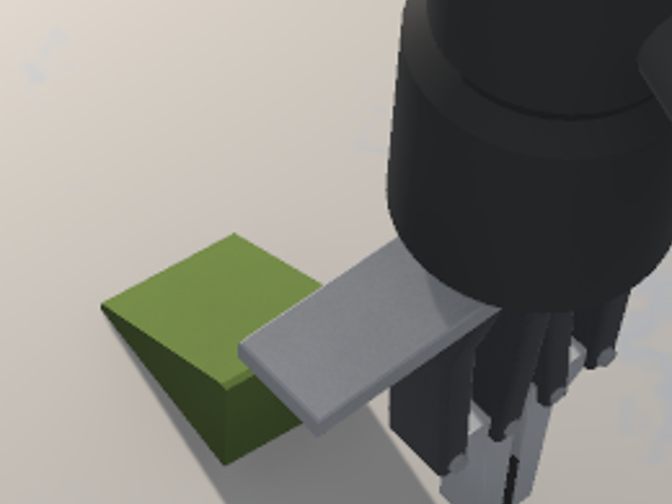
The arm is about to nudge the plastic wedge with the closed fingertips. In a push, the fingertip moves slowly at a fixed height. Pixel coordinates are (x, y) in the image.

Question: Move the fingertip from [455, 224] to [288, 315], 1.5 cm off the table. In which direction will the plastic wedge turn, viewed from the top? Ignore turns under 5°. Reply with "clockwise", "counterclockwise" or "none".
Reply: none
